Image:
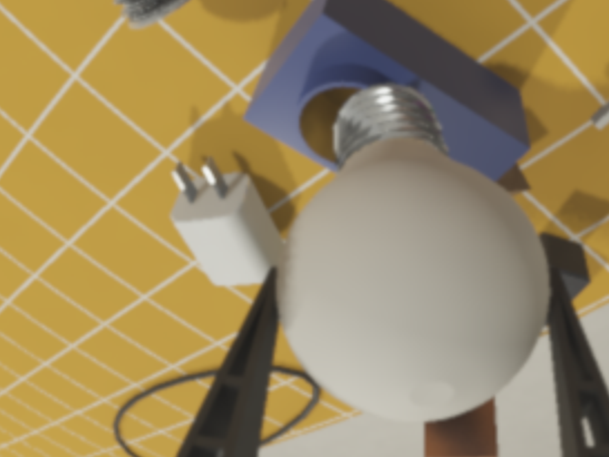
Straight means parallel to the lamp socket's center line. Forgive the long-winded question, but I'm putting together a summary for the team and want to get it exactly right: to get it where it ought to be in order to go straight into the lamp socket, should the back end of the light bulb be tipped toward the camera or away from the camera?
Away
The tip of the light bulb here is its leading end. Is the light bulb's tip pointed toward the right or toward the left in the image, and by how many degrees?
Toward the left, 7°
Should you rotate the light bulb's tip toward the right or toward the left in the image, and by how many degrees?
Toward the right, 7°
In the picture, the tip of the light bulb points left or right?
left
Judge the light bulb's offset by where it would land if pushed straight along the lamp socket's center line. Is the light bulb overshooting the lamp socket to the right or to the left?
right
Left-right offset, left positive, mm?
-9.5 mm
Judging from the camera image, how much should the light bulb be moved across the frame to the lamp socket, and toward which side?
9.5 mm toward the left
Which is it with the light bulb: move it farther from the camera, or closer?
Move it farther from the camera, 8.7 mm.
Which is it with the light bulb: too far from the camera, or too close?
Too close to the camera, 8.7 mm.
